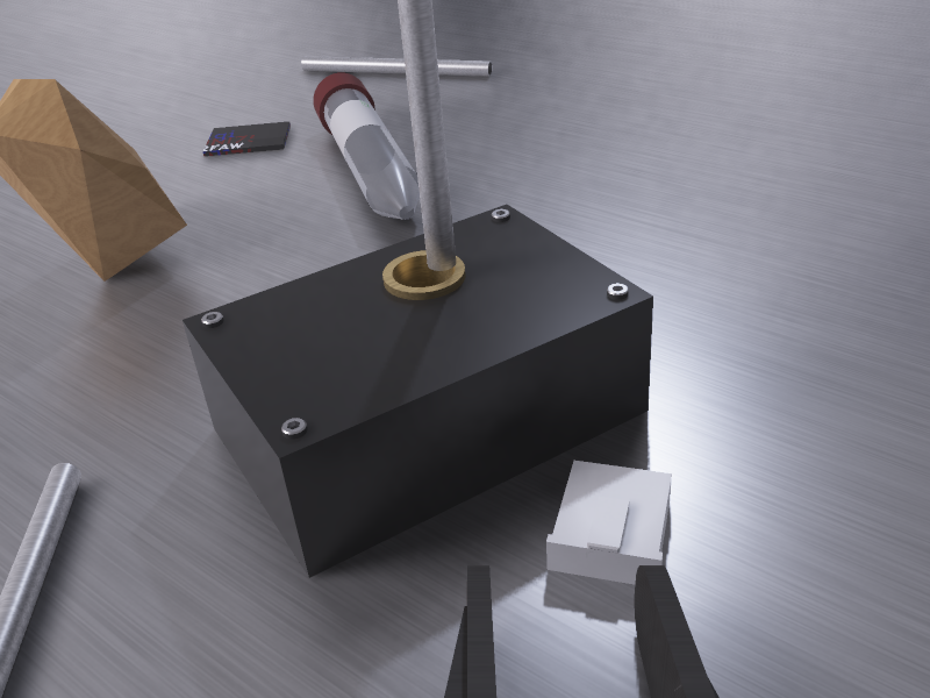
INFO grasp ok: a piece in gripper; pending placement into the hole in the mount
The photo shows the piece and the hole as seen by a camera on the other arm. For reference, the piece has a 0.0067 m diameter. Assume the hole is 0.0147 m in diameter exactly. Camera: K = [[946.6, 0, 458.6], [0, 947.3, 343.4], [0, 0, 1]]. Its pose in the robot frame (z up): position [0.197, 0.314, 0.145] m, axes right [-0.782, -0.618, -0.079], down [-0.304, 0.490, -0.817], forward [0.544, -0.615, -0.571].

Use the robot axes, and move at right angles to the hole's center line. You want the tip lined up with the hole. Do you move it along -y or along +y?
+y
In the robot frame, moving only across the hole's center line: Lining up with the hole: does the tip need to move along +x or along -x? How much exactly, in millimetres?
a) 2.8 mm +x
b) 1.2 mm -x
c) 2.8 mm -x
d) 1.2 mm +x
a
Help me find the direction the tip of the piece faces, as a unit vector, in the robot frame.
[0.00, 0.00, -1.00]
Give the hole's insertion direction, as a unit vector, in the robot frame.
[0.00, 0.00, -1.00]
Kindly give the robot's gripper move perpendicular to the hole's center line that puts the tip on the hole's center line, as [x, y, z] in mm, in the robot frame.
[2.8, 3.4, 0.0]
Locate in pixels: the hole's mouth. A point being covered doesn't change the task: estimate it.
[423, 270]
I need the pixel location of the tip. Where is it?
[441, 263]
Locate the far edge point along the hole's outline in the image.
[422, 255]
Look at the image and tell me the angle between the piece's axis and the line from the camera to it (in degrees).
60°
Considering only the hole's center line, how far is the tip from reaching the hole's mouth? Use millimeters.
1.0 mm
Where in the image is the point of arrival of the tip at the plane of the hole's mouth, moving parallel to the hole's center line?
[442, 267]
